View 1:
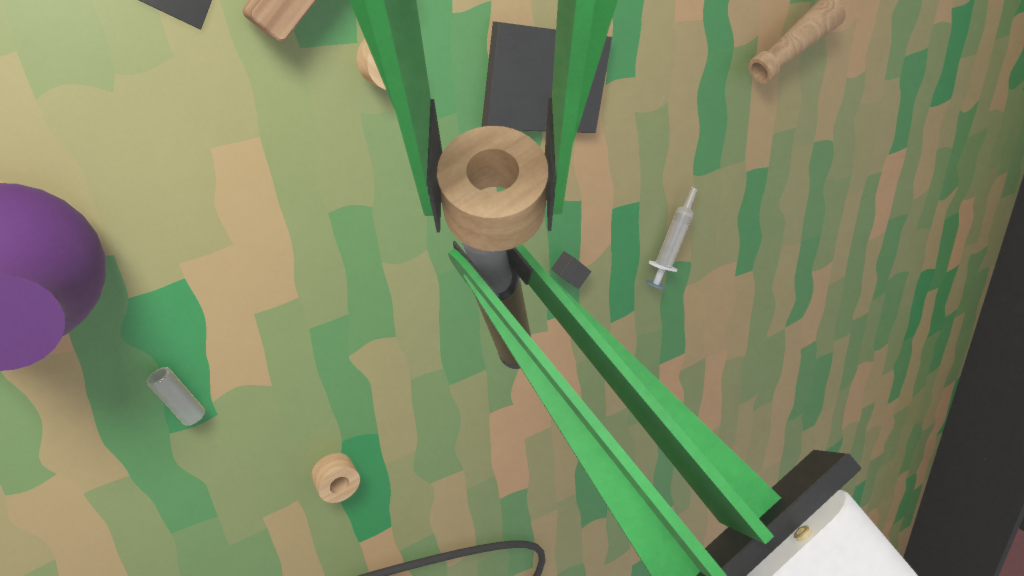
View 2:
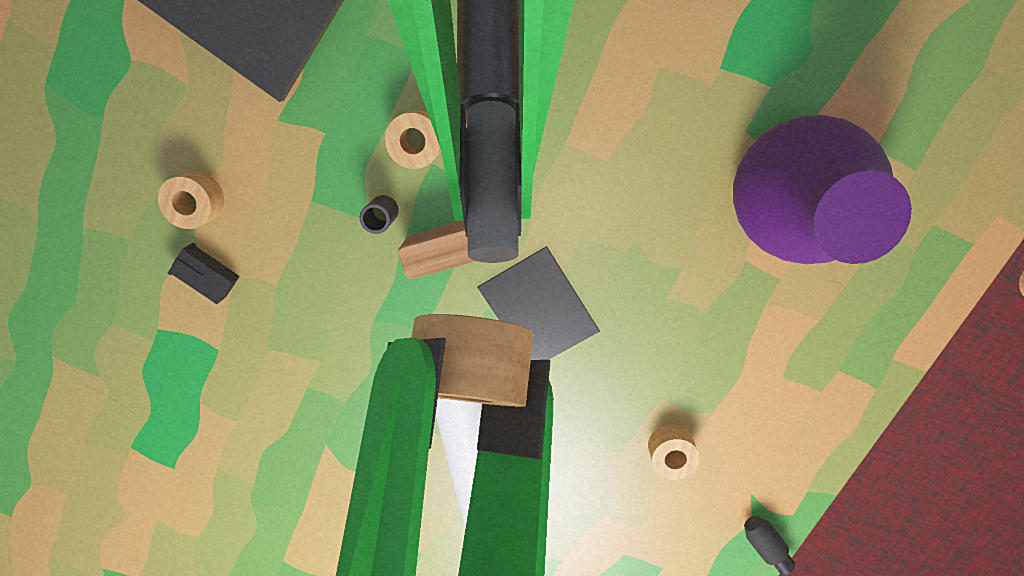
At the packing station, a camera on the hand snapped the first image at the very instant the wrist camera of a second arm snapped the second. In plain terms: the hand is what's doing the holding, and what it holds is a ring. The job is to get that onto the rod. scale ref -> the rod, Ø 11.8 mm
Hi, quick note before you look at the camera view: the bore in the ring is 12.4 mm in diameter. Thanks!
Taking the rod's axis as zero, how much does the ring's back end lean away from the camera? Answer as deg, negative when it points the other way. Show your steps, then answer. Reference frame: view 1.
If it were straight, the ring would be seen about 26° from end-on
It's seen about 33° from end-on
Its back end leans 33 - 26 = 7° away from the camera, so its leading end points toward the camera
Final answer: +7
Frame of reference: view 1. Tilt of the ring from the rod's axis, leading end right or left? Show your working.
Leading end at (494, 207)
10 mm back along its center line: (493, 184)
If it were straight, that would be at (490, 189)
The difference has a component of 4.1 px right
At about 4.13 px/mm, that's 4.1 / 4.13 = 1.0 mm
Its back end leans asin(1.0 / 10) = 6° that way, so its leading end points left
Final answer: left
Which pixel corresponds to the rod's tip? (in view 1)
(481, 234)
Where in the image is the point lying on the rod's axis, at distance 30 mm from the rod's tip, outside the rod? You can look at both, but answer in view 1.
(466, 185)
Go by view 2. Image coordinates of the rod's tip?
(493, 255)
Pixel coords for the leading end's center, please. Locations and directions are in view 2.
(474, 326)
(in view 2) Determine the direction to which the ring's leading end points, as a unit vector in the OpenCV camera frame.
[0.11, -0.97, 0.20]
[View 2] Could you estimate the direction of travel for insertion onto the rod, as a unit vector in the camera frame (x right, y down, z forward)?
[-0.02, -0.97, 0.26]
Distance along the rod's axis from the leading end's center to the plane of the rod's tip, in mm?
17.4 mm
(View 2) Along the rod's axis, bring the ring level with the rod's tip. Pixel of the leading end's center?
(473, 250)
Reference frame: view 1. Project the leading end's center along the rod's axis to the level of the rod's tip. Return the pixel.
(500, 233)
